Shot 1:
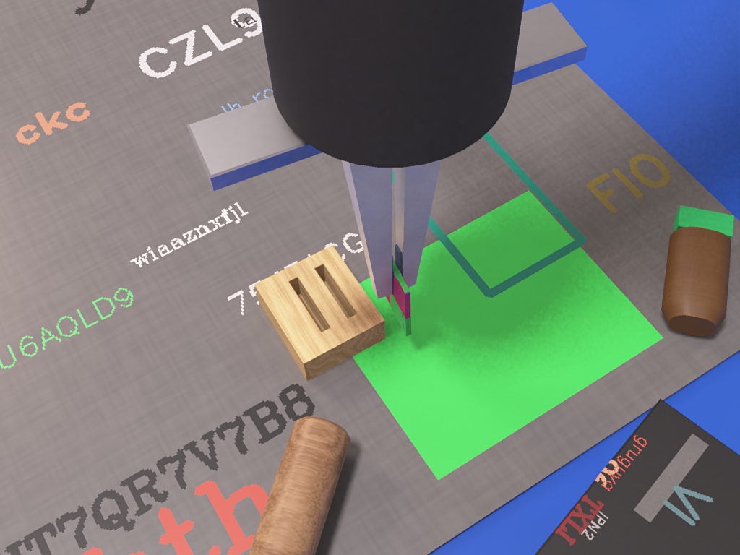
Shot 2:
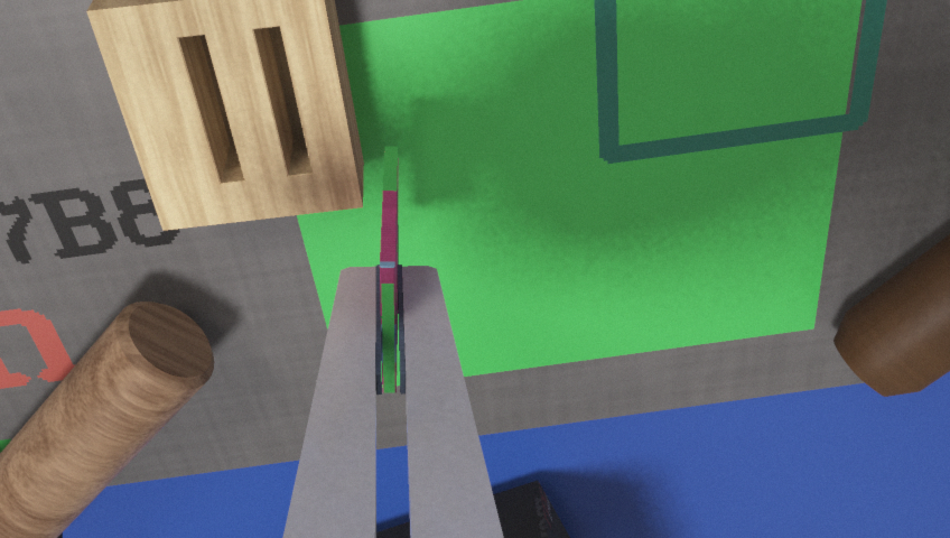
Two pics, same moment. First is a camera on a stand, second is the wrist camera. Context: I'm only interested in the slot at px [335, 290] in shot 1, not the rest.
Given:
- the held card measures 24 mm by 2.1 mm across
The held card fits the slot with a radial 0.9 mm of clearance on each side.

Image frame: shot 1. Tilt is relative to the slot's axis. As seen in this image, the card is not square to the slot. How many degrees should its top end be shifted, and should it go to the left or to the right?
2 degrees, to the right
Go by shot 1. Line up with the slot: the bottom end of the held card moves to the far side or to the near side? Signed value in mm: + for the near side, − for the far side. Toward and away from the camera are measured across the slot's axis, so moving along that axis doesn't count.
-11.0
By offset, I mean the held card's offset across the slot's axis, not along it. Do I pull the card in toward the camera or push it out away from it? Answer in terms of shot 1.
Push it out away from the camera, 11.0 mm.
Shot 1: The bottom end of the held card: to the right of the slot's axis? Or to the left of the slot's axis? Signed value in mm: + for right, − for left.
+22.0
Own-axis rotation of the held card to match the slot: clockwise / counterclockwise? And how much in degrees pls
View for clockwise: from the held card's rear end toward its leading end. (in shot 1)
7 degrees counterclockwise
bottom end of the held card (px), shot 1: (395, 309)
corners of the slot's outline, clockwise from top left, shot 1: (314, 268), (323, 263), (357, 313), (347, 318)
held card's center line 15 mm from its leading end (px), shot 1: (394, 289)
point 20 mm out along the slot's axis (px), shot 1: (332, 262)
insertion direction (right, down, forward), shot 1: [0.02, 0.52, 0.85]
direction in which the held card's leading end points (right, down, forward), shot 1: [0.05, 0.51, 0.86]
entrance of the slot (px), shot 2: (284, 105)
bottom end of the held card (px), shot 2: (392, 207)
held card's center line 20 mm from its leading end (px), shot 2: (389, 281)
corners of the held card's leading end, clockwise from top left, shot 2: (384, 145), (397, 145), (398, 264), (386, 264)
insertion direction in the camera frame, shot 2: [-0.08, -0.61, 0.79]
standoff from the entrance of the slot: 2.3 mm
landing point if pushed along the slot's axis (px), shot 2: (391, 200)
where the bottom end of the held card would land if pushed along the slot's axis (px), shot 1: (395, 312)
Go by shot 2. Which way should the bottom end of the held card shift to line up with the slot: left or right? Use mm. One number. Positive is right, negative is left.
-18.3
